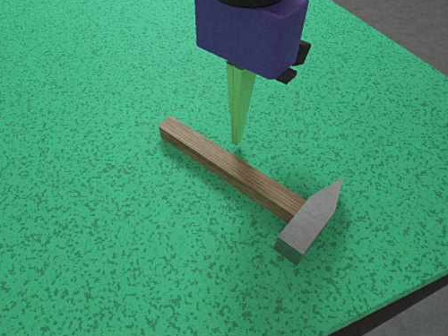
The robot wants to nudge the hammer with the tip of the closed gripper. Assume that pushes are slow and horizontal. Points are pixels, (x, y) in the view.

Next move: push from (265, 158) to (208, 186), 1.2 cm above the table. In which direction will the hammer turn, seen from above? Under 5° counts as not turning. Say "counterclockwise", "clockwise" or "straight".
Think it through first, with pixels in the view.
In the view, it goes mostly left.
The center of mass is at (299, 214).
The push's line passes above the center of mass.
Pushing left, above the center of mass, turns it counterclockwise.
Answer: counterclockwise
